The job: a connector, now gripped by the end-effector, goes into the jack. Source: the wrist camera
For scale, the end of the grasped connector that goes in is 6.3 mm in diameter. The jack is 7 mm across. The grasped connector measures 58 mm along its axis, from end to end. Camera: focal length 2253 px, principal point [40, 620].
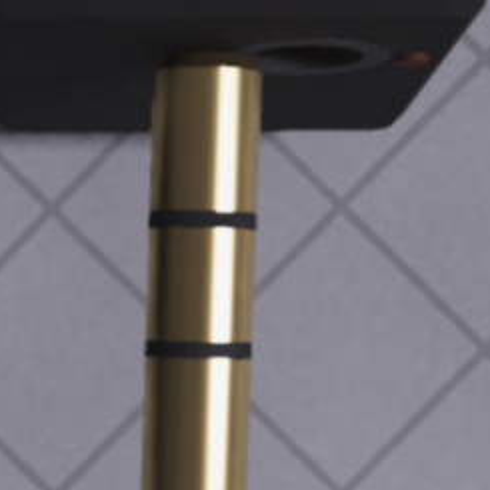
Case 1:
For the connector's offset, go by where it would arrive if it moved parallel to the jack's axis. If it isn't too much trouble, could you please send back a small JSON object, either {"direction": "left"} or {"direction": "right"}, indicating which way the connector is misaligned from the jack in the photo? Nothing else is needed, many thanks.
{"direction": "left"}
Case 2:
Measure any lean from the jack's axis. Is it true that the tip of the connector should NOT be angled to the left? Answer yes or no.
no
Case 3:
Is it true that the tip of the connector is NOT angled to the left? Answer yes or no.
yes
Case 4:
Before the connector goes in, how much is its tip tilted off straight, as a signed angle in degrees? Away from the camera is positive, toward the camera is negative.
-5.2°
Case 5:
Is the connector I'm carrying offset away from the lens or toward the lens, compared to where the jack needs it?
It's offset toward the lens.
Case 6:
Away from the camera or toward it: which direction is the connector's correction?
Away from the camera.
